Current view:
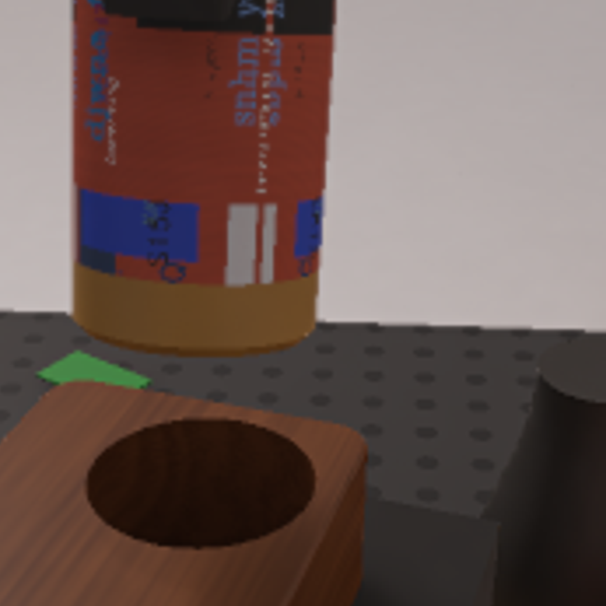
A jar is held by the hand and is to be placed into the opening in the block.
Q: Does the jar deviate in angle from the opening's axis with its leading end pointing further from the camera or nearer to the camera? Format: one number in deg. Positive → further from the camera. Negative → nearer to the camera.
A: -15
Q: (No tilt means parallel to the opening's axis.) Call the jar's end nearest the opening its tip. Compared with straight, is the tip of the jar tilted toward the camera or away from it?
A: The tip is tilted 15° toward the camera.
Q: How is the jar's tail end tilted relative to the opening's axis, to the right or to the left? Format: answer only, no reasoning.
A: Right
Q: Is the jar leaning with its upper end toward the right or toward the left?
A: Its upper end is leaning toward the right.
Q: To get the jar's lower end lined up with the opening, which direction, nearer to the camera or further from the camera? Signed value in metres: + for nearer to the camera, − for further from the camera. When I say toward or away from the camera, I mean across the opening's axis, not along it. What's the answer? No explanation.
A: 0.0000
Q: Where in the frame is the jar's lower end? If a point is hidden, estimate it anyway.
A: (194, 329)
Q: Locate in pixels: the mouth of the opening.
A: (201, 479)
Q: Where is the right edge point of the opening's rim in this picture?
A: (315, 474)
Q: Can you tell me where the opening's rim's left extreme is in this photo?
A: (85, 483)
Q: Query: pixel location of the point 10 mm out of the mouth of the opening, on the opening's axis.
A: (199, 434)
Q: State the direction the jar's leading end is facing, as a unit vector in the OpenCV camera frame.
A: [-0.05, 0.93, 0.36]
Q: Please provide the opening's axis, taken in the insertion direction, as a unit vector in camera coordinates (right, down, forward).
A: [0.00, 0.81, 0.58]
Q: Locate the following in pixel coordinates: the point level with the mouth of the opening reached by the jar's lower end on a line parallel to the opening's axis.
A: (200, 479)
